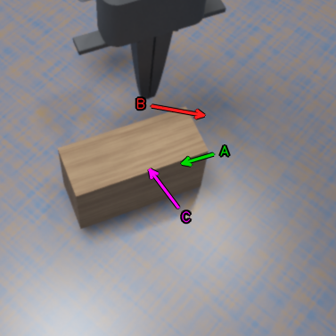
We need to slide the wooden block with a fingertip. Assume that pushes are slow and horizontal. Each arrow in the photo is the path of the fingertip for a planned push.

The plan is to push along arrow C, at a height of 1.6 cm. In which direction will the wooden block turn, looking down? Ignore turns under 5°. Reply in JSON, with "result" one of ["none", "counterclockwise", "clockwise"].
{"result": "counterclockwise"}
